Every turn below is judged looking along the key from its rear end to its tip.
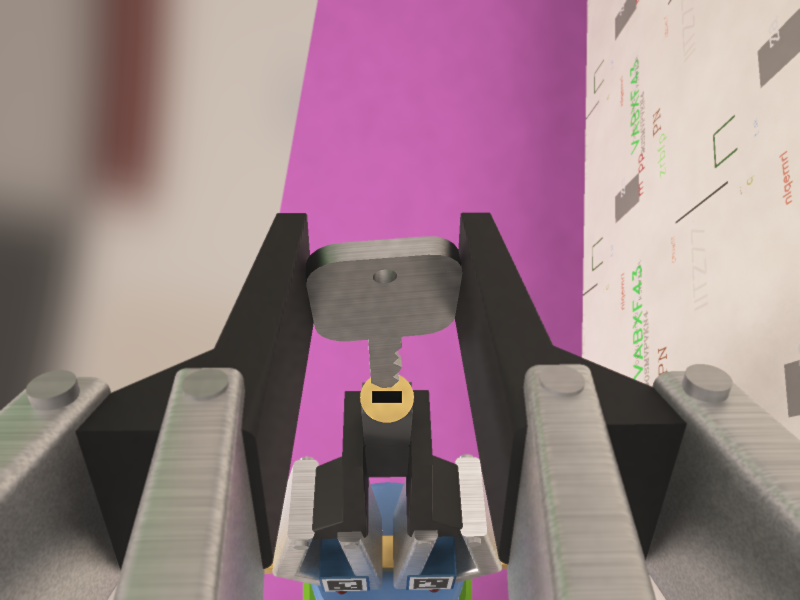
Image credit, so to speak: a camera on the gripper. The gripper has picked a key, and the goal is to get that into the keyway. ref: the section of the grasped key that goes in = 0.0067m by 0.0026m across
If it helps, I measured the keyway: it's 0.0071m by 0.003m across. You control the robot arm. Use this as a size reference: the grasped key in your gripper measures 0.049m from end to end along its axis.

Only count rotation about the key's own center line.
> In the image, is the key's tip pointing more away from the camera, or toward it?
away

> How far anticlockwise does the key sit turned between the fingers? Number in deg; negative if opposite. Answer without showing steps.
5
